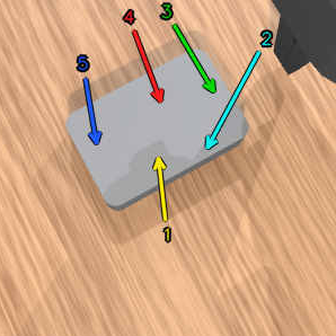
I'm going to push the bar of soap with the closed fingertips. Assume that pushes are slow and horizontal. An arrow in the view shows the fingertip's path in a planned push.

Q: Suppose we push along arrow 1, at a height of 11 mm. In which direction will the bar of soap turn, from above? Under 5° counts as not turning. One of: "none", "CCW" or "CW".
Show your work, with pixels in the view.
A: The push goes from (165, 219) to (158, 159).
In the view, it goes mostly up.
The center of mass is at (156, 130).
The push's line passes through the center of mass.
Pushing up, through the center of mass, slides it with almost no turn.
Answer: none
